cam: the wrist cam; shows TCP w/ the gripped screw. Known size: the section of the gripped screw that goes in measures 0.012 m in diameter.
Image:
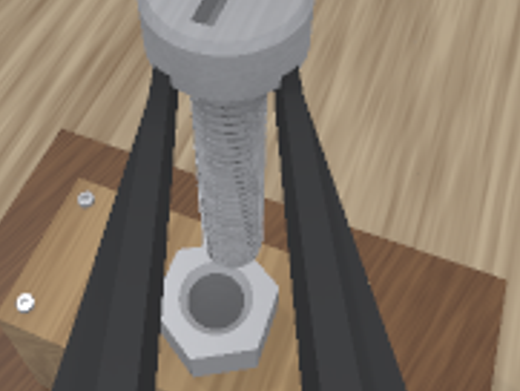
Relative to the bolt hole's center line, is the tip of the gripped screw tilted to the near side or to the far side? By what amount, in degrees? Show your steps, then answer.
If it were straight, the gripped screw would be seen about 26° from end-on
It's seen about 26° from end-on
Its rear end leans 26 - 26 = 0°
Answer: 0 degrees
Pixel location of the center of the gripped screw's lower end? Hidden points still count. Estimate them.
(232, 241)
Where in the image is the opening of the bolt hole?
(215, 297)
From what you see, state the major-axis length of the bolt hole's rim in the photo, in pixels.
57 px
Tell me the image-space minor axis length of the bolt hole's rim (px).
56 px
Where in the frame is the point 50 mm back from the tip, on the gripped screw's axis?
(228, 87)
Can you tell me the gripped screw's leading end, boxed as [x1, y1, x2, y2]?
[204, 215, 261, 269]
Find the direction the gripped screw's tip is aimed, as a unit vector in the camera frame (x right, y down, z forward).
[0.03, 0.67, 0.74]
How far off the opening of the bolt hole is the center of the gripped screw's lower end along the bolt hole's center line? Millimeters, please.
27.5 mm
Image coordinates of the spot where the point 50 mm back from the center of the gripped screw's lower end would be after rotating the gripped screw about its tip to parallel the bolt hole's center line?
(228, 87)
